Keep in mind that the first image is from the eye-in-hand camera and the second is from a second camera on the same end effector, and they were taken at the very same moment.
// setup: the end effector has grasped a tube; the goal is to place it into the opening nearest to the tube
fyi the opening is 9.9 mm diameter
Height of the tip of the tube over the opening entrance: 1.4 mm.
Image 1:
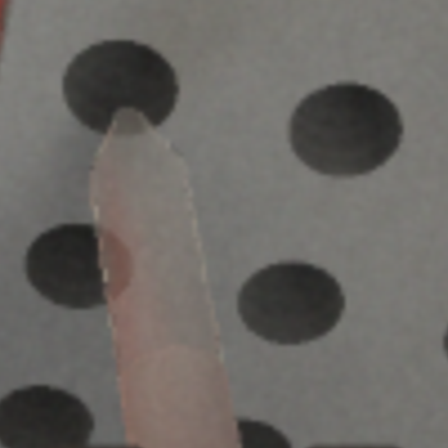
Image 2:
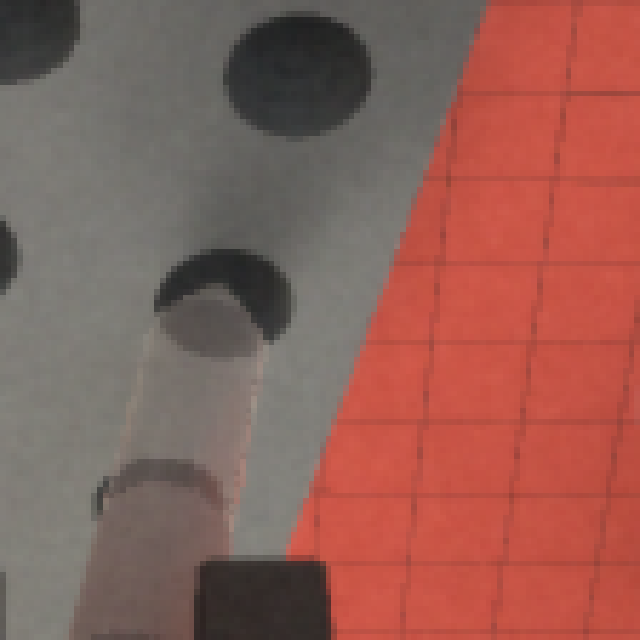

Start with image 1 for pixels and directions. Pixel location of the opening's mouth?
(120, 88)

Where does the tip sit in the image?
(127, 115)

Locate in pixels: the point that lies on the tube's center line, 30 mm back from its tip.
(173, 381)

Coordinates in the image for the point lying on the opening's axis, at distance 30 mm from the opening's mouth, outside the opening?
(104, 313)

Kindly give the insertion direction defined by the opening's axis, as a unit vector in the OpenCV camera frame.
[0.00, -0.60, 0.80]

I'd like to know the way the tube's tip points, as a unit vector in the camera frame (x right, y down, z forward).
[-0.15, -0.70, 0.70]

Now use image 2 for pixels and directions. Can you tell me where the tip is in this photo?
(217, 296)

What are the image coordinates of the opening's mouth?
(224, 305)

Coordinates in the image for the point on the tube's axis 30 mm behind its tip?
(163, 537)

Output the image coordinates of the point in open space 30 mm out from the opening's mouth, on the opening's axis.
(242, 600)

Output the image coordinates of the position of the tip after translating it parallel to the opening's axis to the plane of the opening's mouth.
(217, 284)

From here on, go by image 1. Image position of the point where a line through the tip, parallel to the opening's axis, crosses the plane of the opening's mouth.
(127, 106)

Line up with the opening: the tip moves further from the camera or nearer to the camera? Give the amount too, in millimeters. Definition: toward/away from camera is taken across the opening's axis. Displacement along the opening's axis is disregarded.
nearer, 1.8 mm

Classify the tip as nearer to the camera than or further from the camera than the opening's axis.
further

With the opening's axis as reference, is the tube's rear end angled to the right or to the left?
right

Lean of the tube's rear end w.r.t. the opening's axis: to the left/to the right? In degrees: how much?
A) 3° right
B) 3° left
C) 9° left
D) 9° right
D

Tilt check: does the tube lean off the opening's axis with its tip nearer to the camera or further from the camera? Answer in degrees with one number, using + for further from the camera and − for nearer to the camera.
-7

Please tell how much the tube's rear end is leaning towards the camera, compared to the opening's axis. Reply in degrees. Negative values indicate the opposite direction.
-7

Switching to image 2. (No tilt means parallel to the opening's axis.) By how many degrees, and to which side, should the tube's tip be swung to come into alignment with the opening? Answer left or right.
8 degrees, left

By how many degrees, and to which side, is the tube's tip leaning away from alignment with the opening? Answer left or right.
8 degrees, right
